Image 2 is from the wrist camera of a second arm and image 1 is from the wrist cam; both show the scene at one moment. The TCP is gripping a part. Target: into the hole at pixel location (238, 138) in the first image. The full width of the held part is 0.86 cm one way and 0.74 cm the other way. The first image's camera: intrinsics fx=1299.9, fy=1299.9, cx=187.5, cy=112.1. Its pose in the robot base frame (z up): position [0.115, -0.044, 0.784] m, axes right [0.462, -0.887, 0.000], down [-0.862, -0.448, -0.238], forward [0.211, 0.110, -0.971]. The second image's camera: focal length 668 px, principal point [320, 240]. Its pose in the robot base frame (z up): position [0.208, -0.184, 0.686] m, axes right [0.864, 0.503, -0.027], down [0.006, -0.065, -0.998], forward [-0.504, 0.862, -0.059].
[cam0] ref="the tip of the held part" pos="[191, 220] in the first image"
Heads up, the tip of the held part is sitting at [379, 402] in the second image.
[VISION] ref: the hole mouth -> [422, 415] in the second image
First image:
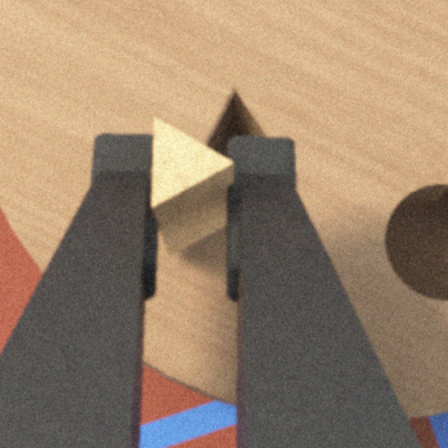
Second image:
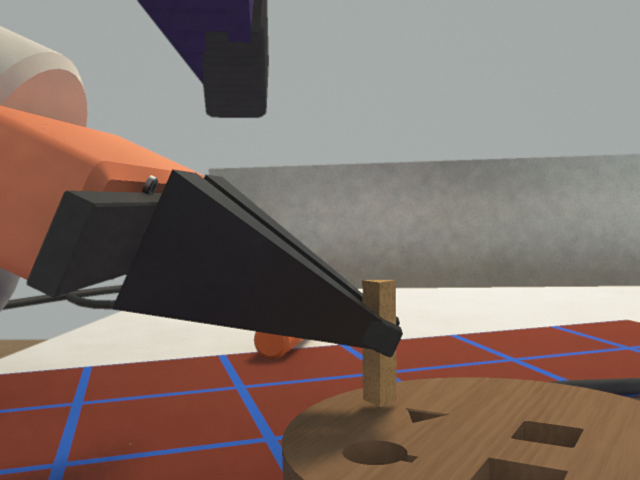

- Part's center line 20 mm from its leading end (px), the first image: [184, 185]
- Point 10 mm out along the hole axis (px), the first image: [241, 118]
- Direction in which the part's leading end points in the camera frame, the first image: [0.04, 0.26, 0.97]
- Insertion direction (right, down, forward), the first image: [0.00, 0.24, 0.97]
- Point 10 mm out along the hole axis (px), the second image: [421, 374]
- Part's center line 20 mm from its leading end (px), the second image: [379, 323]
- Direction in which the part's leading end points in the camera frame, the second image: [0.01, 1.00, 0.02]
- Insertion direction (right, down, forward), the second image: [0.03, 1.00, 0.06]
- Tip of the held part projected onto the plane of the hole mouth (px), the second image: [379, 408]
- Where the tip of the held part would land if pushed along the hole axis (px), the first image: [191, 222]
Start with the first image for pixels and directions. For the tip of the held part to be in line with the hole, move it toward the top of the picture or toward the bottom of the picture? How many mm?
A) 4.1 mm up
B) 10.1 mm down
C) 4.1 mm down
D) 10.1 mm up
D
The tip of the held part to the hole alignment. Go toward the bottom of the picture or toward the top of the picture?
Up
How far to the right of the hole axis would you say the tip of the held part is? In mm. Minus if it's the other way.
-5.6
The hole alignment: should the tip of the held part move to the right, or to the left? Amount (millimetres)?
Right, 5.6 mm
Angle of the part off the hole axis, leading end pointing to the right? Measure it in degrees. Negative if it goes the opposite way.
2
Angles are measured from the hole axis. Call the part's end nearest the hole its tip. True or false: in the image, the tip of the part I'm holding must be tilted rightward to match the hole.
False
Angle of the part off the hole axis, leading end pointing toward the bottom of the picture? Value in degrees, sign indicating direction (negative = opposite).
1
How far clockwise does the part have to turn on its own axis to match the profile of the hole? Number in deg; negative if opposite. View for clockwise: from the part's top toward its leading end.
26
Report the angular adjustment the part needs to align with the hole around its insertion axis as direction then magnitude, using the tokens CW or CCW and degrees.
CW 26
